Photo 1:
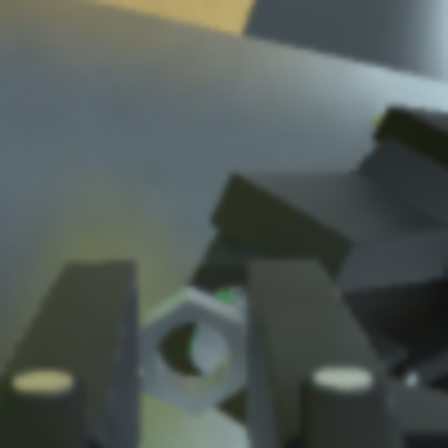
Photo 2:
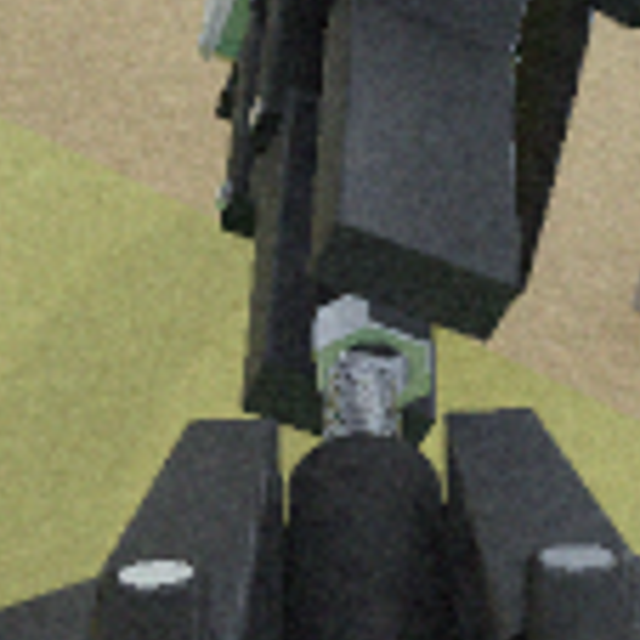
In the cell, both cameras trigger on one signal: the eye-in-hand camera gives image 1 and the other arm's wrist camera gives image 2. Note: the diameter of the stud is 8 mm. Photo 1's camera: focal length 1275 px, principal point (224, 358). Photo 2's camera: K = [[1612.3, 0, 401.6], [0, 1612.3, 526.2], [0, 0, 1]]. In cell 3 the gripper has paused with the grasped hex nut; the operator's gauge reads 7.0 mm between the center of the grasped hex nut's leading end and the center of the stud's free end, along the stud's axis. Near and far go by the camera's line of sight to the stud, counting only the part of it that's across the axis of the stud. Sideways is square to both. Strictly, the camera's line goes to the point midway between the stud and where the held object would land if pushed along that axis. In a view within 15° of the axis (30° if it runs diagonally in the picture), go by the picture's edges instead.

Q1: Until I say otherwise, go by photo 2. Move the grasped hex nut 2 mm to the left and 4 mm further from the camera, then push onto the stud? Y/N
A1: No. That move goes the wrong way. Tilt the grasped hex nut's back end 3° to the left and 7° further from the camera, pivoting on its leading end. Shift the grasped hex nut 2 mm to the left and 4 mm nearer to the camera. Then slide it straight on.
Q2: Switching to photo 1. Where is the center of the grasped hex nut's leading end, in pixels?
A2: (192, 342)
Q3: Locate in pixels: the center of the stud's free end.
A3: (219, 349)
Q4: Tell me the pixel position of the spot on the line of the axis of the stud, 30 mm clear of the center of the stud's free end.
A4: (190, 428)
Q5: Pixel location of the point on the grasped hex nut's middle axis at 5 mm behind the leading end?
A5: (192, 354)
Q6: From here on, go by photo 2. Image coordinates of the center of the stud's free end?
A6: (359, 381)
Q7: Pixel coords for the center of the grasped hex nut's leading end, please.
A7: (372, 371)
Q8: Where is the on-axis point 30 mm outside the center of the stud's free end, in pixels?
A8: (354, 241)
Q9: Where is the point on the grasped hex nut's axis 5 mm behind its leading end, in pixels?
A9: (373, 343)
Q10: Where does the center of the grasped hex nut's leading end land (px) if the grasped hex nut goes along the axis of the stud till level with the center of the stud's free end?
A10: (374, 408)
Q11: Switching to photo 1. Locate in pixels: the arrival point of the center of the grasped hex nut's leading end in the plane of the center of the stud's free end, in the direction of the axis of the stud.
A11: (199, 327)
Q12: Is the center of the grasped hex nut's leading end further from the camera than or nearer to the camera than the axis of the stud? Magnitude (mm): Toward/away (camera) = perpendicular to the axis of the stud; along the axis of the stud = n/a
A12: 2 mm nearer
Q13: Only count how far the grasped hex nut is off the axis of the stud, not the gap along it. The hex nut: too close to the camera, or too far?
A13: Too close
